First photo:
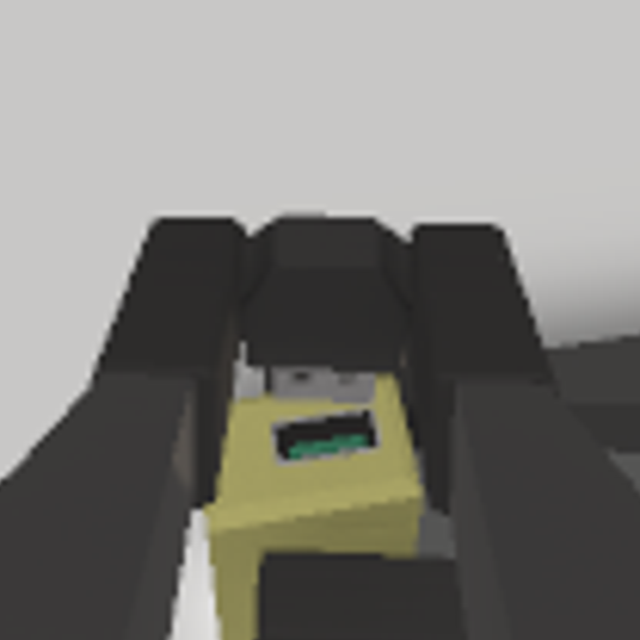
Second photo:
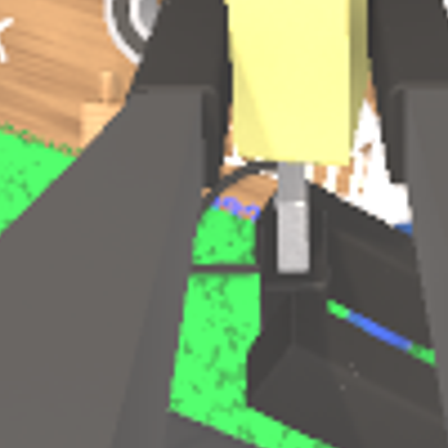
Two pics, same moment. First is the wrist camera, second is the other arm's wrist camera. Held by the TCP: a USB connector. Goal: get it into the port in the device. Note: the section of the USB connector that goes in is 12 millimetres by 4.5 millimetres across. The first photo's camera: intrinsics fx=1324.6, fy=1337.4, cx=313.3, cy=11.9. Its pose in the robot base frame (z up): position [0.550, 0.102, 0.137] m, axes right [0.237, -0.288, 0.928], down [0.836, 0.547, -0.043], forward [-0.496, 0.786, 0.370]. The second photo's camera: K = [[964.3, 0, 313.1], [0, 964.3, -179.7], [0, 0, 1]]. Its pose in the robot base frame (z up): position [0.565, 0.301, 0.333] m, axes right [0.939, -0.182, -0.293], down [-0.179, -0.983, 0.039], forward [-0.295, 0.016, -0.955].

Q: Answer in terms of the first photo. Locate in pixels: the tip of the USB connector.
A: (323, 385)
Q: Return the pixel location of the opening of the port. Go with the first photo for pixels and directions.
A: (325, 435)
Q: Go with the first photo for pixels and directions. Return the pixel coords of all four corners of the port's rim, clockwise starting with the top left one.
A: (273, 426), (370, 410), (378, 445), (279, 462)
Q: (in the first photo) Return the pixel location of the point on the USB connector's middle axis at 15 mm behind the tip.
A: (325, 317)
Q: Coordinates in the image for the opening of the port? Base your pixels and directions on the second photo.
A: (301, 127)
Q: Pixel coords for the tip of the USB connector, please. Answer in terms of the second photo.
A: (291, 178)
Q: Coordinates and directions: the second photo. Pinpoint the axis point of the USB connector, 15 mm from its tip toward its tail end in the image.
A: (293, 260)
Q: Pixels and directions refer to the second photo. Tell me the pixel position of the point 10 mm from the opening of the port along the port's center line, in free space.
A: (303, 185)
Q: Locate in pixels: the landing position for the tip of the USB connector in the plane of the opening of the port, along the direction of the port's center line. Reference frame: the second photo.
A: (290, 126)
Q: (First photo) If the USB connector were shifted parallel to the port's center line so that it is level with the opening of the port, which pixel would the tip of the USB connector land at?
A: (323, 422)
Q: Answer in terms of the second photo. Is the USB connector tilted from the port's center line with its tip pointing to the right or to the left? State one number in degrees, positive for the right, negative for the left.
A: 0
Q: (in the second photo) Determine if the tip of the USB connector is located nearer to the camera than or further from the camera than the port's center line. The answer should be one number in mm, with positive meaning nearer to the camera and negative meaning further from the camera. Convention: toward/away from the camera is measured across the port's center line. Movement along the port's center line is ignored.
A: -0.4
